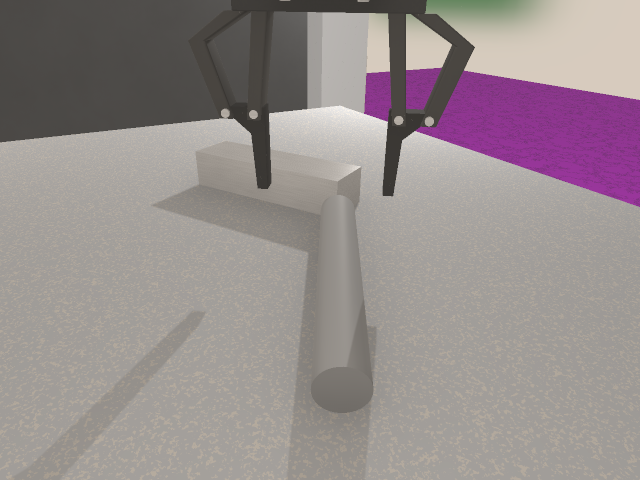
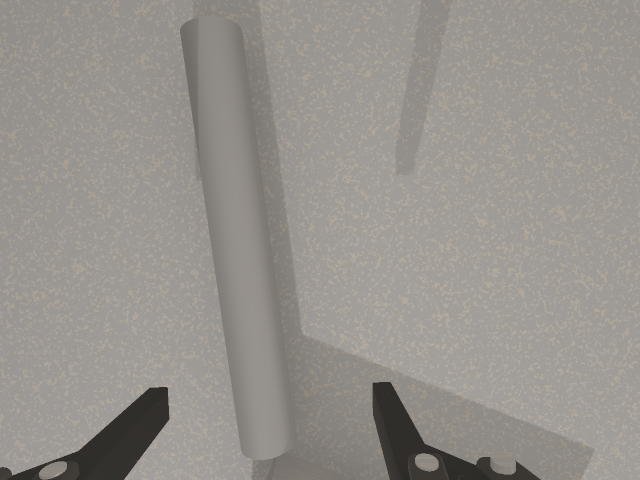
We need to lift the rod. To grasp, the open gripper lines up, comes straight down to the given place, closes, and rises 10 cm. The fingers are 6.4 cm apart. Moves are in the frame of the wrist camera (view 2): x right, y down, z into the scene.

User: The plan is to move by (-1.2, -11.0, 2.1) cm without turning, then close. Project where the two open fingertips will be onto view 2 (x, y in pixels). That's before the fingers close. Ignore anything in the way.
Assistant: (160, 82) and (333, 77)

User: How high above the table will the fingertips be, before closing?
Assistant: 0.9 cm

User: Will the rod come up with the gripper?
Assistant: Yes.

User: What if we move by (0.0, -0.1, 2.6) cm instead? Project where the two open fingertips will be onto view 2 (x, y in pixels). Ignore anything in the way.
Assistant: (196, 371) and (362, 367)

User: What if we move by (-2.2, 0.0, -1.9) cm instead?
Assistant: (54, 436) and (298, 430)

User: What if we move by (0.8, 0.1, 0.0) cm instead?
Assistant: (194, 406) and (398, 401)

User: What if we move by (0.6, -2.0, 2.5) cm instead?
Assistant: (210, 322) and (378, 318)
